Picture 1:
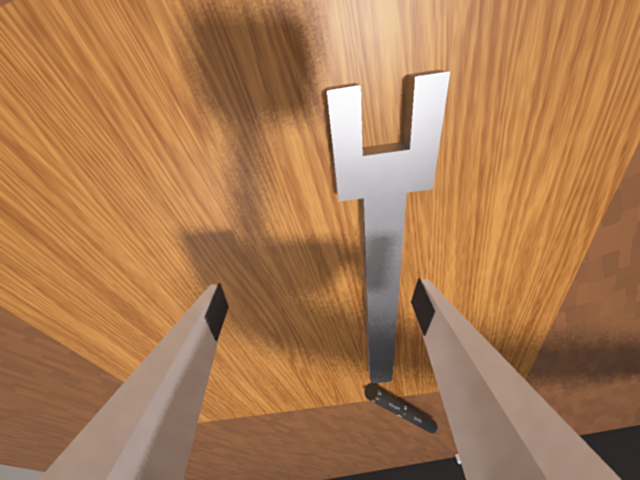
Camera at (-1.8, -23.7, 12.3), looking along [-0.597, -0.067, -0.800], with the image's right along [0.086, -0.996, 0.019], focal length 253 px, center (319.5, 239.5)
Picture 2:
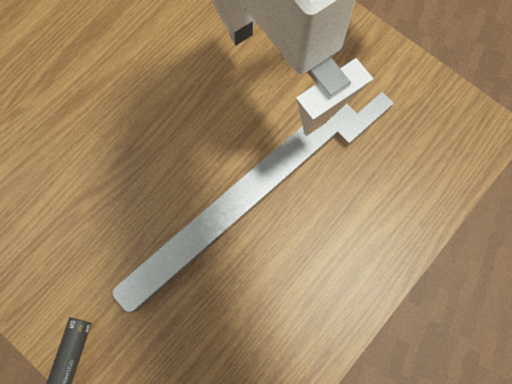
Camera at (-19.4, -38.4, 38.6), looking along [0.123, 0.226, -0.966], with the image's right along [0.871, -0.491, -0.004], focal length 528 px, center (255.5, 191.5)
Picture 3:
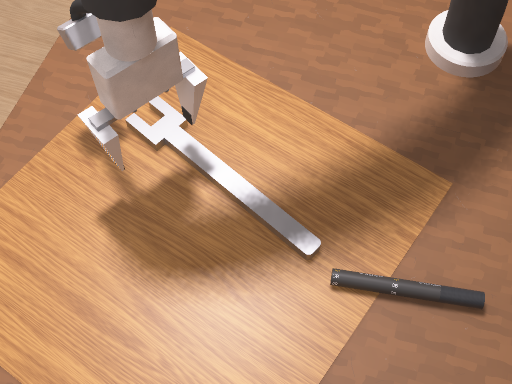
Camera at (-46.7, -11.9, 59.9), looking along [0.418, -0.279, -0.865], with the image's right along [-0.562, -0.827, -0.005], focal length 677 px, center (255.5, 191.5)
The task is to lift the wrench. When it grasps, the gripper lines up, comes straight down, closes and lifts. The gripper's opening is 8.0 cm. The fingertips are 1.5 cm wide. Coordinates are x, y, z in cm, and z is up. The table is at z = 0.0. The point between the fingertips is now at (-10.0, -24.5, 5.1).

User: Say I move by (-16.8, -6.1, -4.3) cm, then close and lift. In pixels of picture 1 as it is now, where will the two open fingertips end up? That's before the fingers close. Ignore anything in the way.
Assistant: (325, 379) and (407, 377)

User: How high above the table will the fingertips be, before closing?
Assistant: 0.9 cm

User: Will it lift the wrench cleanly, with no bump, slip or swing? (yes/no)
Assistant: no
